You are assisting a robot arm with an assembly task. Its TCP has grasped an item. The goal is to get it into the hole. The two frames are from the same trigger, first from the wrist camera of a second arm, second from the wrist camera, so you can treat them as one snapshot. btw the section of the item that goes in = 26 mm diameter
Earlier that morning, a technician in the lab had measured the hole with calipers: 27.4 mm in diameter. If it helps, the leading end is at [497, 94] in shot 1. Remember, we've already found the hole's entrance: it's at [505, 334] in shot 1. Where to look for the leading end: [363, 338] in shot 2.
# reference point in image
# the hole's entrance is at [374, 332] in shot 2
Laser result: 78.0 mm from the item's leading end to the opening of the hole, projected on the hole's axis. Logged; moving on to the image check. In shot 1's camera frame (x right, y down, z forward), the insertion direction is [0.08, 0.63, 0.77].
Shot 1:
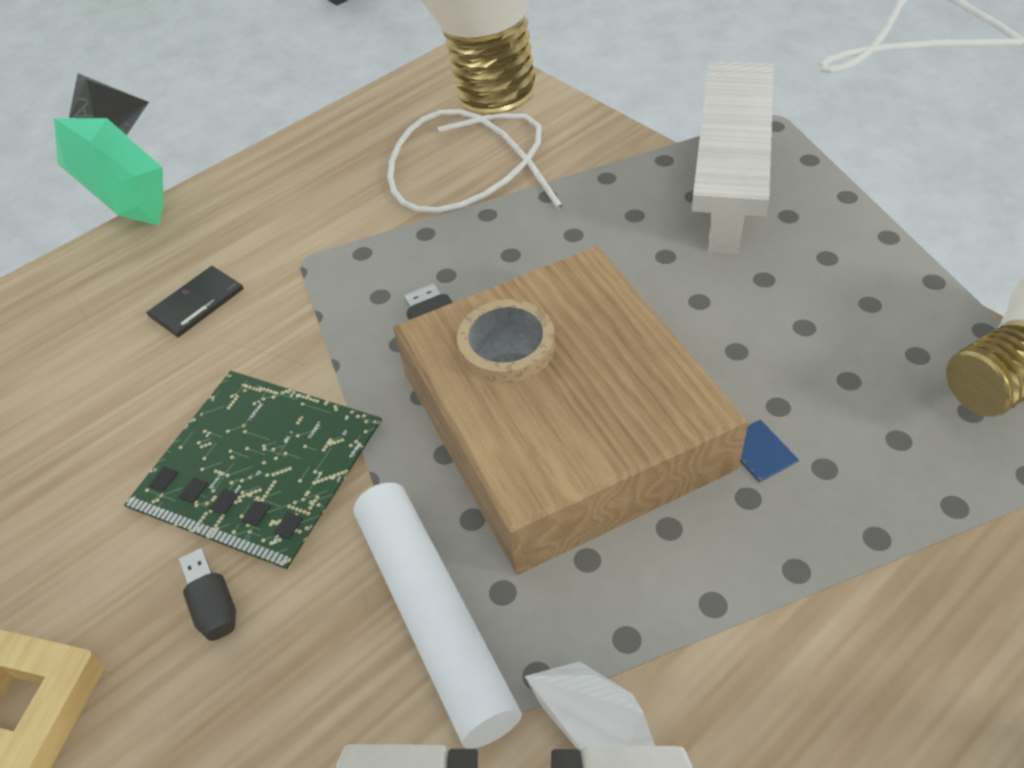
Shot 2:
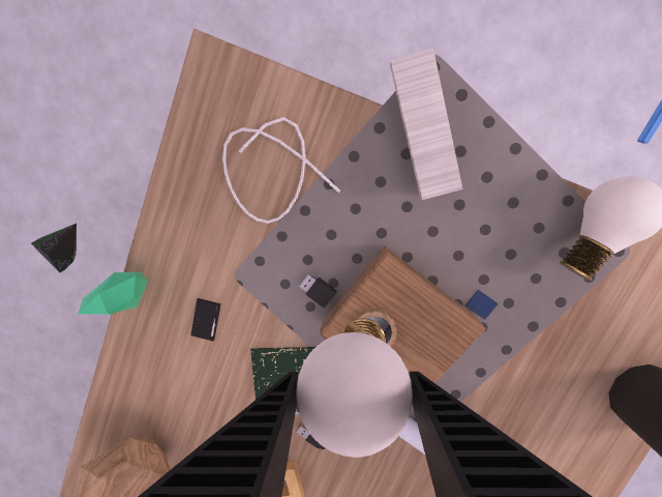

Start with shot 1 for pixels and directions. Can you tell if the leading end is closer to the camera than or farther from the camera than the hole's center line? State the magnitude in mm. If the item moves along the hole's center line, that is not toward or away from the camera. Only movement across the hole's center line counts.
30.7 mm farther

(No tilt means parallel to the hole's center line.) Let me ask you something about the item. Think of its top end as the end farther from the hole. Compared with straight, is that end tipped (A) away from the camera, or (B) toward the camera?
A

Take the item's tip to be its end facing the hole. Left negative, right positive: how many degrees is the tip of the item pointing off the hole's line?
4°

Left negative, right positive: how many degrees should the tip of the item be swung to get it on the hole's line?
-4°

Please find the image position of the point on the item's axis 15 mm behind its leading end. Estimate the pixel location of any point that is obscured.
[489, 49]

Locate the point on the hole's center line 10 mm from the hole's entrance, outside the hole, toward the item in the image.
[503, 314]

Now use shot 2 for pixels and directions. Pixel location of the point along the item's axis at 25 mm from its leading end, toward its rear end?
[360, 357]

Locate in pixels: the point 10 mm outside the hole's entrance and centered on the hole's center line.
[375, 337]

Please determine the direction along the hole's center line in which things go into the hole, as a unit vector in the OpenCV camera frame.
[0.07, -0.18, 0.98]

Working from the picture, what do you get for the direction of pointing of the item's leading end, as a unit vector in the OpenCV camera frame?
[0.16, -0.18, 0.97]

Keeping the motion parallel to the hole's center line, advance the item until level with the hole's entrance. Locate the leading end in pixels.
[362, 296]

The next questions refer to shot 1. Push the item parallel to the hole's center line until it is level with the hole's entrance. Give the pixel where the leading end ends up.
[515, 274]

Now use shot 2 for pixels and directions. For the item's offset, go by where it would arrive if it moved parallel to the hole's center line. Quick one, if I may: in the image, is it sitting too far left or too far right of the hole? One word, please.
left

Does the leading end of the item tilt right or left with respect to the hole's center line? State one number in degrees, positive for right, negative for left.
5

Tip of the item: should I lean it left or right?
Left.
